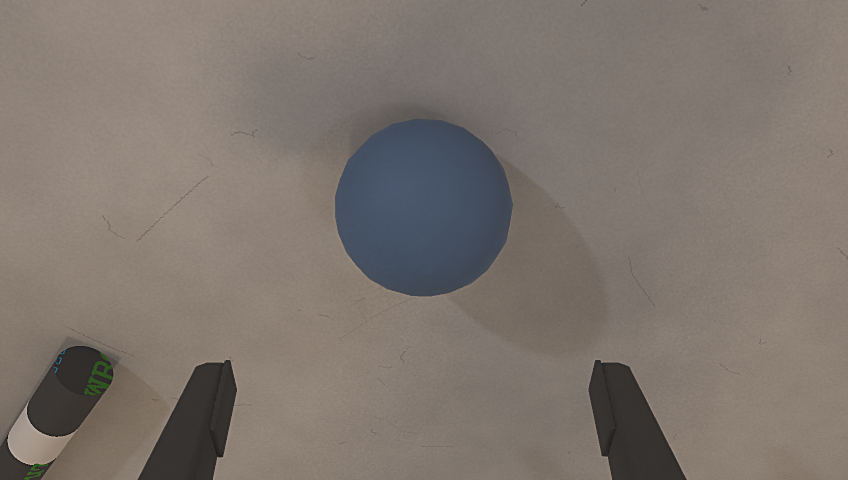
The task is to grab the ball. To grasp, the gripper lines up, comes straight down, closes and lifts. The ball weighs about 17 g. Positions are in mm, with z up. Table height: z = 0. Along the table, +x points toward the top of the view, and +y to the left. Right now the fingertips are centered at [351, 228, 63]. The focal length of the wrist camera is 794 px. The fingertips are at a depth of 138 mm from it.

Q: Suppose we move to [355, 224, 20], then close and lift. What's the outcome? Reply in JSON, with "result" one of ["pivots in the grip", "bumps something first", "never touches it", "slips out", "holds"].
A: {"result": "holds"}

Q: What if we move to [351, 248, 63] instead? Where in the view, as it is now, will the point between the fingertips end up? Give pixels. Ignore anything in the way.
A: [294, 375]

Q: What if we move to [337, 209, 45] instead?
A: [504, 345]

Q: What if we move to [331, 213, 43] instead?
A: [487, 359]

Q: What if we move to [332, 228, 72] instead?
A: [414, 478]
